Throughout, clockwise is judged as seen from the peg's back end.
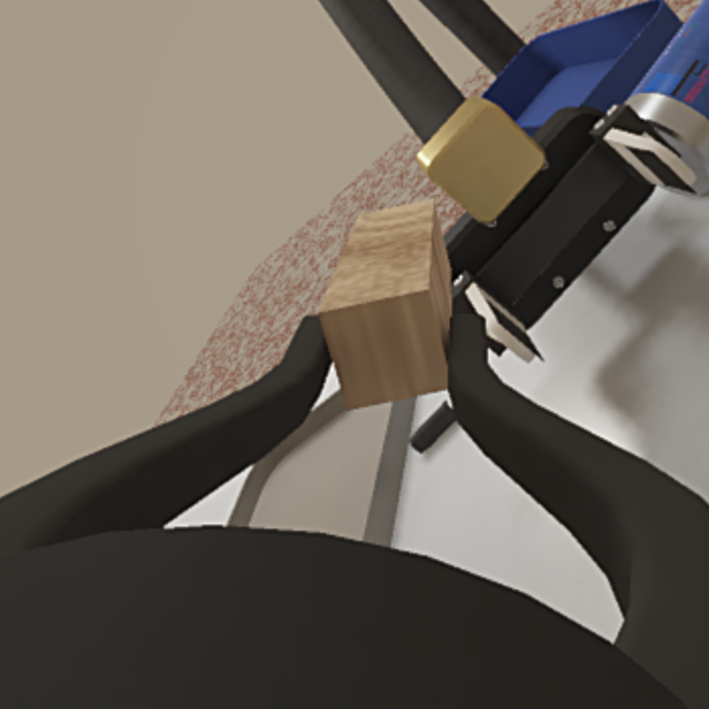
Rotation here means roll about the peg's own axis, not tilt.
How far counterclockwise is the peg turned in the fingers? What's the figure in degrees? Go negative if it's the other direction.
12
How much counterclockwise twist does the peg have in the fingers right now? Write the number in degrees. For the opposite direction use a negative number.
12
